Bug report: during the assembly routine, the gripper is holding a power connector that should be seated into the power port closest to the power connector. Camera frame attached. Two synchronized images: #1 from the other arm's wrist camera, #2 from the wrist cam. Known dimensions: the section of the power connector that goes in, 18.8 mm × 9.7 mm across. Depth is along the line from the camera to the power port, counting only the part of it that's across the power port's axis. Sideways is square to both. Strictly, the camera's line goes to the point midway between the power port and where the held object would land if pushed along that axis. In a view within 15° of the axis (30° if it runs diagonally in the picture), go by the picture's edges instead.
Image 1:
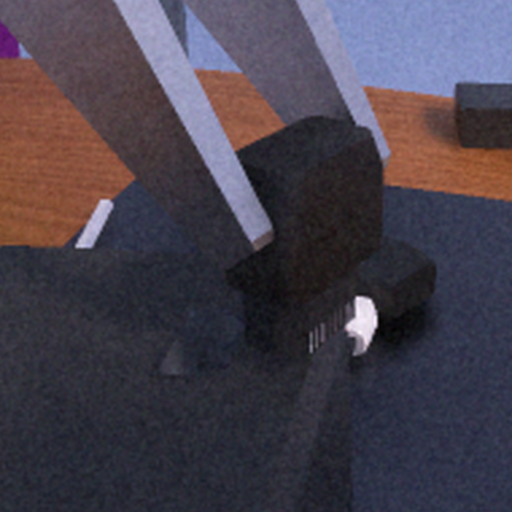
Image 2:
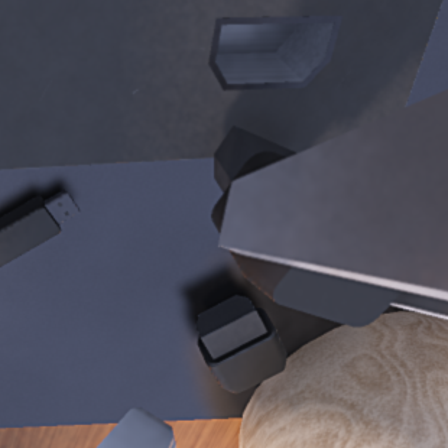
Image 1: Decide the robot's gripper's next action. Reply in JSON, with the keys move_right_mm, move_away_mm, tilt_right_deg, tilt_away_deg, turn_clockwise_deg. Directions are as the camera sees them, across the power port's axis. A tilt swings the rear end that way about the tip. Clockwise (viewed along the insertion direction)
{"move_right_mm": -17.2, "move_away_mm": 5.6, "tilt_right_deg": -1, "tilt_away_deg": 0, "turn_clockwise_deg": -25}
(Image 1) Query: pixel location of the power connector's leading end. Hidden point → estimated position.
[307, 327]
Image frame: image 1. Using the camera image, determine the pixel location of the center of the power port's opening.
[203, 341]
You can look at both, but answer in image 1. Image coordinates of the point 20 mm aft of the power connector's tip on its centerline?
[304, 215]
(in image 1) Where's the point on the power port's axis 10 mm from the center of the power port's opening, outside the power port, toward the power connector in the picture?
[196, 290]
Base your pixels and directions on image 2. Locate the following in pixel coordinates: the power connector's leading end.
[258, 166]
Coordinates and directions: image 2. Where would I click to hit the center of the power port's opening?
[272, 53]
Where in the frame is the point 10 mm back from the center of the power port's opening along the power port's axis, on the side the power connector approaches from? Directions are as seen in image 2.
[298, 81]
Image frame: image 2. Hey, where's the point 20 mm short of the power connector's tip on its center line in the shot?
[309, 236]
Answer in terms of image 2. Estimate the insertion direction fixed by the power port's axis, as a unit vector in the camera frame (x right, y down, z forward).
[-0.21, -0.63, 0.75]
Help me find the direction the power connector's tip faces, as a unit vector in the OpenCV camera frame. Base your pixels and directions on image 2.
[-0.22, -0.64, 0.74]
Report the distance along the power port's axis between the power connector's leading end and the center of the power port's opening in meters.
0.005 m
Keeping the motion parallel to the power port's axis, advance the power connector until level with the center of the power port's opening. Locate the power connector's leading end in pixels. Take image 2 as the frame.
[249, 152]
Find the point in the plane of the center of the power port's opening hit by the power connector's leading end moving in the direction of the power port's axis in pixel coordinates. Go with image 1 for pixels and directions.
[308, 350]
